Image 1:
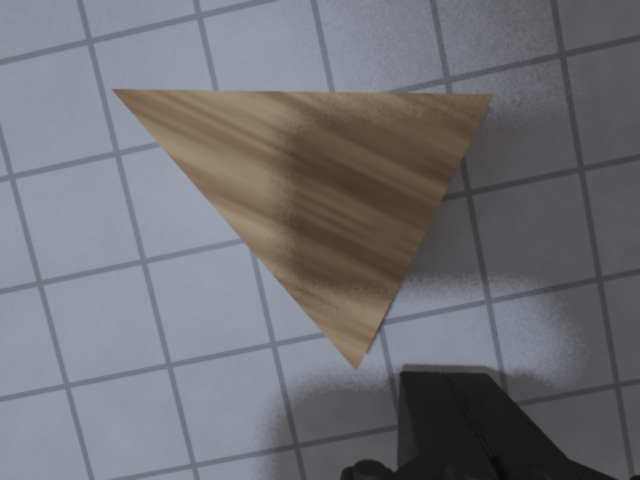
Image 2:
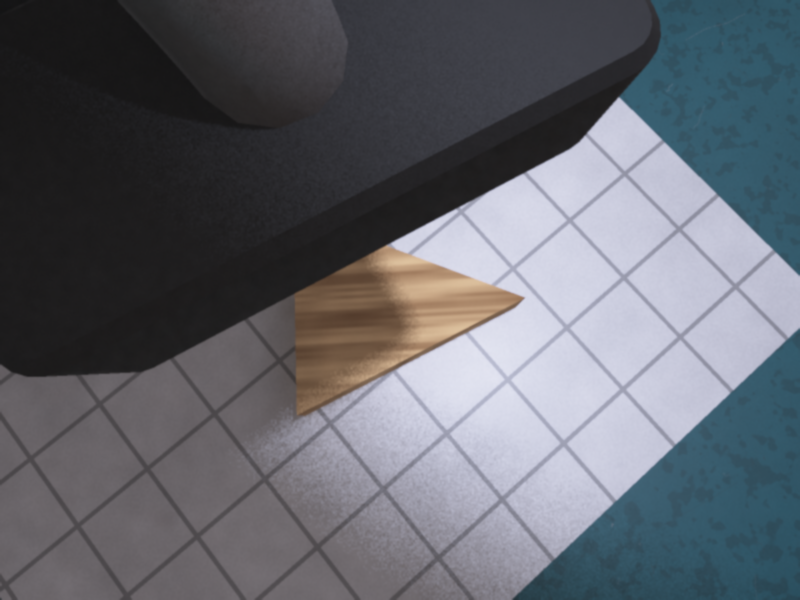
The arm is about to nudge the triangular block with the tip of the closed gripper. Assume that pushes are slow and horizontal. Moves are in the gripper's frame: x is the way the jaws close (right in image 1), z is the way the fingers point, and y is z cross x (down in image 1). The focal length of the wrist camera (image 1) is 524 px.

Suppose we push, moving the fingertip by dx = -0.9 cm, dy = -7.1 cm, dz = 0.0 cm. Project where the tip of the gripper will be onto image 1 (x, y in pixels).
(414, 111)

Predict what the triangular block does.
It slides, and turns counterclockwise by about 25° (seen from above).
